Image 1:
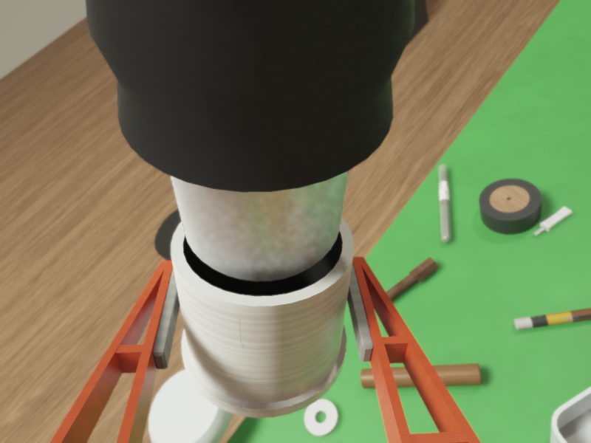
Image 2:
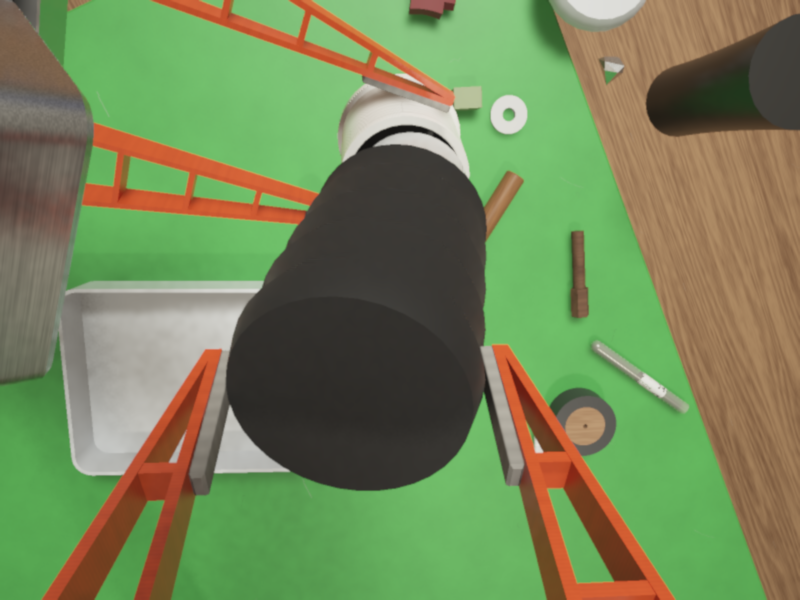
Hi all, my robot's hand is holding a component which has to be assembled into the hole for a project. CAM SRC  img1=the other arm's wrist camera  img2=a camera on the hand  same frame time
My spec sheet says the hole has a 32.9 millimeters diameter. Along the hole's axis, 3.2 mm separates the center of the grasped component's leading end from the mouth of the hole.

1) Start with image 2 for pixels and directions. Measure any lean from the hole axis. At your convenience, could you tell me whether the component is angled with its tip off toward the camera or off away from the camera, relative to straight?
Away

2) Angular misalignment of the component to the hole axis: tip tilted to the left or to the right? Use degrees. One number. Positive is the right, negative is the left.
10

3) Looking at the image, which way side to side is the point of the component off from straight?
Right

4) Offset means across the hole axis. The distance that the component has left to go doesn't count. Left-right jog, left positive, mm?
1.8 mm

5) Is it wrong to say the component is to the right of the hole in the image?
No

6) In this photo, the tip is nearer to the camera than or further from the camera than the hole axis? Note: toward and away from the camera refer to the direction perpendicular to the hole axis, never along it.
Further

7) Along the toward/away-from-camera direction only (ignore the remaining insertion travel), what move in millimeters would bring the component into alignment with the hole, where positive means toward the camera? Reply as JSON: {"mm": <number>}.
{"mm": 0.9}
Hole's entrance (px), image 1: (263, 238)
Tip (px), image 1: (262, 220)
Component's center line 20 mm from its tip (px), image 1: (259, 144)
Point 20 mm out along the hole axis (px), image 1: (262, 153)
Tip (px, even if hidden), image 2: (412, 186)
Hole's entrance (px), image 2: (405, 179)
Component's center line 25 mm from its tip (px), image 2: (401, 221)
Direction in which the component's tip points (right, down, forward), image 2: [0.12, -0.52, 0.85]
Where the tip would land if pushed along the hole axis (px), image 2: (411, 181)
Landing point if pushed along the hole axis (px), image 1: (263, 232)

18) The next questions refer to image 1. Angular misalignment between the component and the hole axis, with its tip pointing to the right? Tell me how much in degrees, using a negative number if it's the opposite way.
1

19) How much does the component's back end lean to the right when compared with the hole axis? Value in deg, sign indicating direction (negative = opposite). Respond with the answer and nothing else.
-1

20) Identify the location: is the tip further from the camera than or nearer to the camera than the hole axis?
Further

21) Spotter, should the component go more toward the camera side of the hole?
Yes
